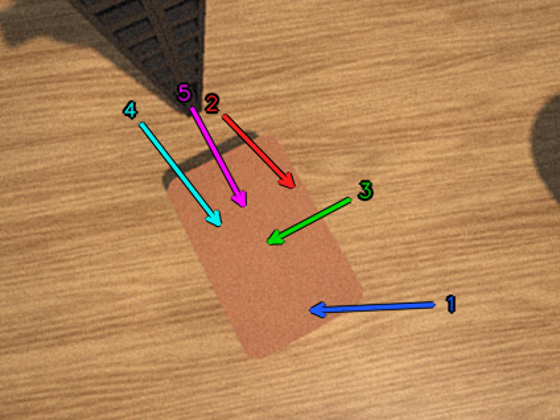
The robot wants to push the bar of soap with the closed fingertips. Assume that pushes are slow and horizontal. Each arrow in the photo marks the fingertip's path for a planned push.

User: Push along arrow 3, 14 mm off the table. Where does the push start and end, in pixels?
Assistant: From [348, 199] to [270, 241]

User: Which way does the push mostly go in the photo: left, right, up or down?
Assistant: left

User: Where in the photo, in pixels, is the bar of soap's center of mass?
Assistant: [263, 243]

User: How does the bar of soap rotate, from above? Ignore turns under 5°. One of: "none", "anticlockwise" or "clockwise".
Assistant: none
